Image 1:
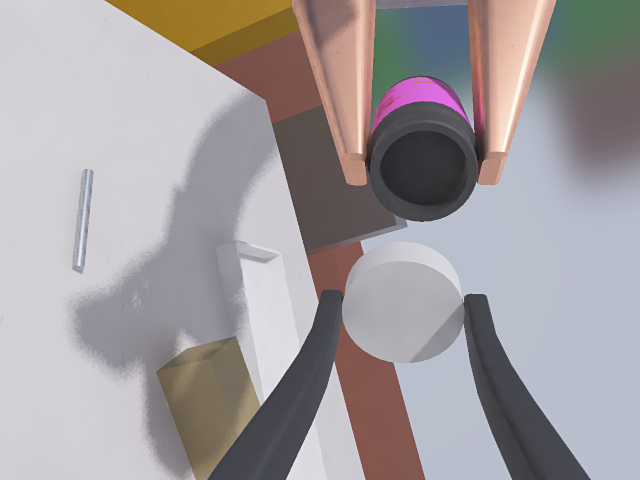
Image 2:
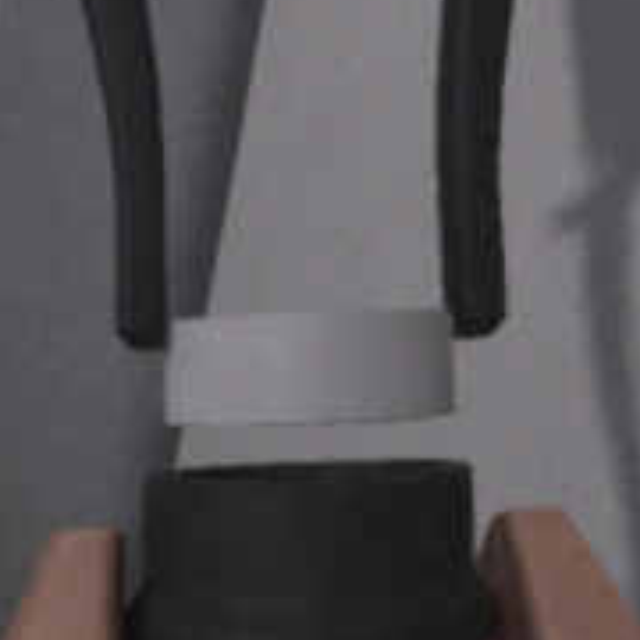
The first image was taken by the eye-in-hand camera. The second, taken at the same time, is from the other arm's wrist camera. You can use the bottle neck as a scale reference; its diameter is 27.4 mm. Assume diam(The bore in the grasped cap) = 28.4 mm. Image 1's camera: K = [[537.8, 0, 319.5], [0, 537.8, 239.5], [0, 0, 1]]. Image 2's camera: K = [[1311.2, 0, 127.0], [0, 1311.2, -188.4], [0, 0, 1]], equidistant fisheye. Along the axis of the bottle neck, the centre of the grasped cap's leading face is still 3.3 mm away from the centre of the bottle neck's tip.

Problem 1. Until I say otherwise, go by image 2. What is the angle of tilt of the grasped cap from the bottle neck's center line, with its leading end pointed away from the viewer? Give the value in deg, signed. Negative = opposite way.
0
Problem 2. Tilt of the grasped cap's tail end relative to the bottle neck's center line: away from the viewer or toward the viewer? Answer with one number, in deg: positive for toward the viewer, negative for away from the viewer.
0
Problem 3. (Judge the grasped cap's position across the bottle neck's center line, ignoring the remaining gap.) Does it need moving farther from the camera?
No.
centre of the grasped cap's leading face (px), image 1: (402, 292)
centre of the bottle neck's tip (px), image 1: (423, 173)
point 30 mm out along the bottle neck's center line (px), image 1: (427, 220)
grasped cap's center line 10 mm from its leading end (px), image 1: (402, 311)
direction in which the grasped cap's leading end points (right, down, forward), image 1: [0.14, -0.43, 0.89]
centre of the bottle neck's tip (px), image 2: (308, 470)
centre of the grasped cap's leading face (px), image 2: (310, 421)
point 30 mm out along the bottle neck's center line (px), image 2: (299, 126)
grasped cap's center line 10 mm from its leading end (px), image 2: (308, 331)
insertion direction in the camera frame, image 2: [0.00, 0.90, -0.43]
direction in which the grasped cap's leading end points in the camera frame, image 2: [0.00, 0.90, -0.43]
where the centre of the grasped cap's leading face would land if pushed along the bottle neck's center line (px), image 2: (311, 450)
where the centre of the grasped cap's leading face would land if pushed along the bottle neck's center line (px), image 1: (402, 286)
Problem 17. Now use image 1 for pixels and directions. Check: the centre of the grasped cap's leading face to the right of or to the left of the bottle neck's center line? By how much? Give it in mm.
left, 6 mm
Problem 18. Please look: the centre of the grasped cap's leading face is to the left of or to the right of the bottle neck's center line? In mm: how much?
left, 6 mm
